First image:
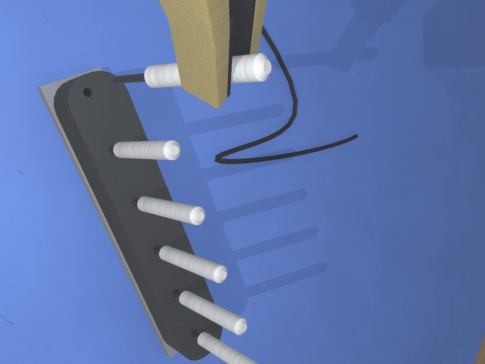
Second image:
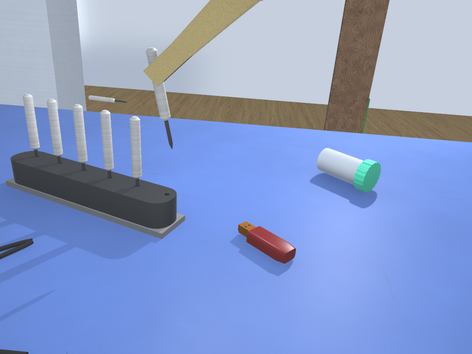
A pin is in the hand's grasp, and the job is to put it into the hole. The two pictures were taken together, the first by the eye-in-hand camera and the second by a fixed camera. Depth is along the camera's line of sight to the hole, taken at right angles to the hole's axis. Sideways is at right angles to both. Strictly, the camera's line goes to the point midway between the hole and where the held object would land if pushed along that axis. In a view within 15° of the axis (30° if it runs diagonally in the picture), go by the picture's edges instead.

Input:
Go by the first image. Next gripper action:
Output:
Tilt the pin's tail end 7 degrees toward the top of the picture and 9 degrees toward the viewer, pivoting on its tip. Move the pin 2 mm toward the bottom of the picture and 4 mm away from the viewer. Then guide it straight in.
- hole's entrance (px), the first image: (87, 92)
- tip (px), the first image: (110, 80)
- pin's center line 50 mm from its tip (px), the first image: (213, 71)
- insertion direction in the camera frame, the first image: [-0.64, -0.06, 0.76]
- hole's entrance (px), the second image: (167, 194)
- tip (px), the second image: (172, 149)
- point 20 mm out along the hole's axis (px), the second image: (166, 169)
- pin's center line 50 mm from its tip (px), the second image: (157, 78)
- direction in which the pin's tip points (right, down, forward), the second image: [0.11, 0.87, 0.48]
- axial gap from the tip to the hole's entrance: 34 mm
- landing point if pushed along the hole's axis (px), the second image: (172, 193)
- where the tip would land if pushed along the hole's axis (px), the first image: (78, 90)
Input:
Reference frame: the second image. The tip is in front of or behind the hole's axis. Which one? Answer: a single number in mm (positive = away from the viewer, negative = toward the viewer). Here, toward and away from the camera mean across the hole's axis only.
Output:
2
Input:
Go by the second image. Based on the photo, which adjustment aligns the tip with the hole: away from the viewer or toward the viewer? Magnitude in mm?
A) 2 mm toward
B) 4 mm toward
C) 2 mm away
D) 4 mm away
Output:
A
